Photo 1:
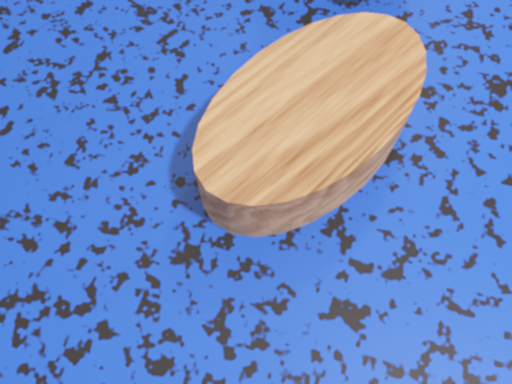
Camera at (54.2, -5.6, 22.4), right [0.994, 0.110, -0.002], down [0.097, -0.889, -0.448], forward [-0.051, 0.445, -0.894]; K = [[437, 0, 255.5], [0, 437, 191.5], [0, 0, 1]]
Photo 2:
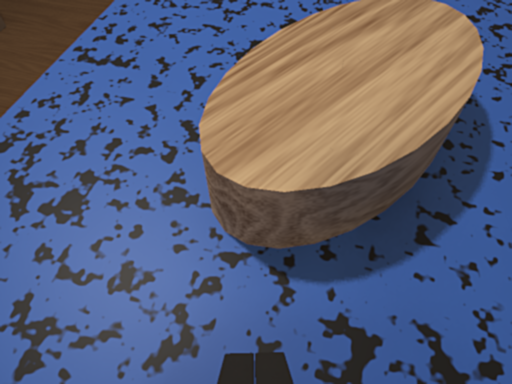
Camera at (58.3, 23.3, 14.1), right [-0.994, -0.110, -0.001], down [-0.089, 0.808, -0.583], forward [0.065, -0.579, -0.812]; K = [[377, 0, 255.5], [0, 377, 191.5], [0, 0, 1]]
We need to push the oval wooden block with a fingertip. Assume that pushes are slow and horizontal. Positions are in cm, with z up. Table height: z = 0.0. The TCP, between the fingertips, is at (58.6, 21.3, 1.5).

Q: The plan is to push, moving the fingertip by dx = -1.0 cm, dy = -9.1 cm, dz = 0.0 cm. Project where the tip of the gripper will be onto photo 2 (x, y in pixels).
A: (299, 154)

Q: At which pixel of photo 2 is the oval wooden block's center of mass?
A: (345, 107)

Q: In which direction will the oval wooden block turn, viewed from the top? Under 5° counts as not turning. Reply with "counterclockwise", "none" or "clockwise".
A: clockwise
